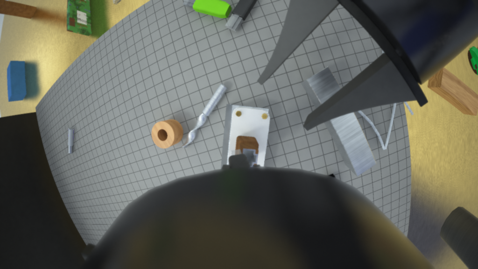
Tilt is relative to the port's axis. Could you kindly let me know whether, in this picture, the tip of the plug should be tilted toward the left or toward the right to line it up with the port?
The tip should be tilted toward the right.
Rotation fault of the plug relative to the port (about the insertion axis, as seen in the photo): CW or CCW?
CCW
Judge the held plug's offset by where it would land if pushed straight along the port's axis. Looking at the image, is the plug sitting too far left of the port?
Yes
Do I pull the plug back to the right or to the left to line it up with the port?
right
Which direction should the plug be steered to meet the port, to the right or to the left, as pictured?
It should be steered to the right.
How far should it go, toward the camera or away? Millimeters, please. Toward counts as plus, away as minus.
-2.2 mm
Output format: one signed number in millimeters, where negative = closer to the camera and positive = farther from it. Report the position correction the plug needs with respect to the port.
2.2
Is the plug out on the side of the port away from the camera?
No
